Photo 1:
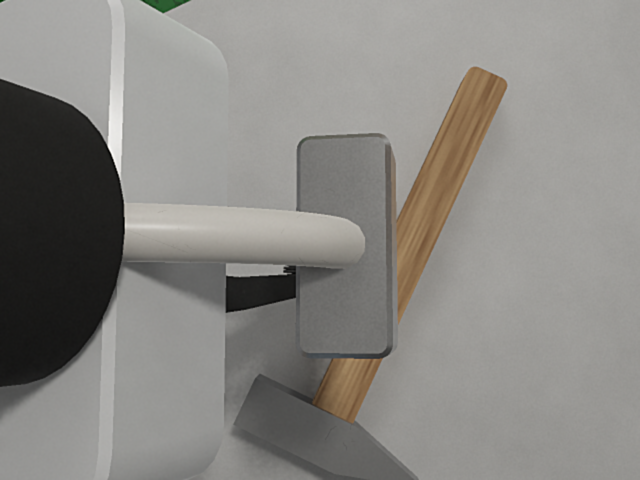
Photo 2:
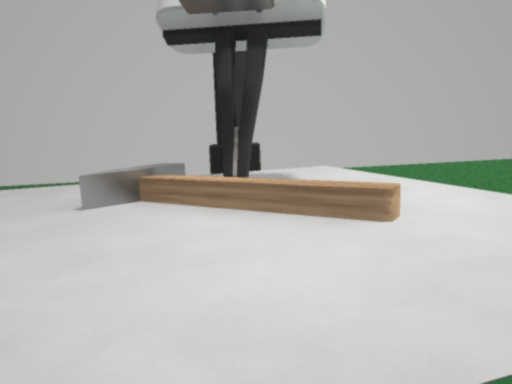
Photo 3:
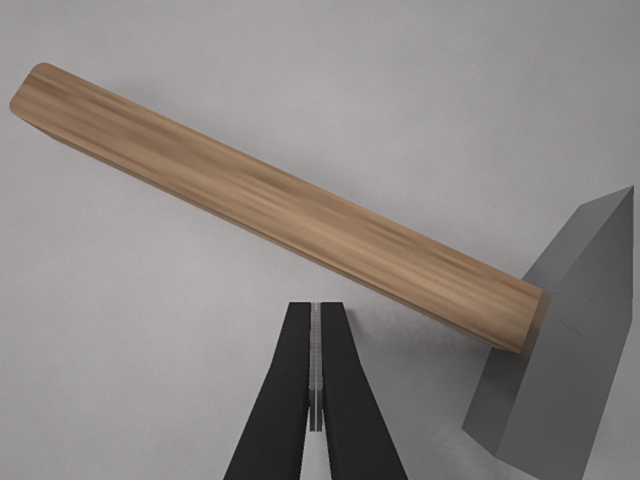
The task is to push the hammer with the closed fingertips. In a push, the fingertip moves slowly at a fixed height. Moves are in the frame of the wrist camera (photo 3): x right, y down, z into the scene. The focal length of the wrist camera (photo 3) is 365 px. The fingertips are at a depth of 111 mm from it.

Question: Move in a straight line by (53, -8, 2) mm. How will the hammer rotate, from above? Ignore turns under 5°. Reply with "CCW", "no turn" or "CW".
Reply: CW
